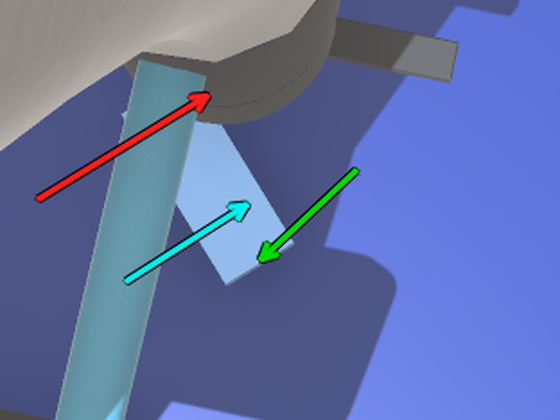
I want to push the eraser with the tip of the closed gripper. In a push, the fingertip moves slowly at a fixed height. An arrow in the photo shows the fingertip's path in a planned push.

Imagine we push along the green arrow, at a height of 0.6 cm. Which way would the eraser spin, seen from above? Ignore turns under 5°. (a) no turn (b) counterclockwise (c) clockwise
c
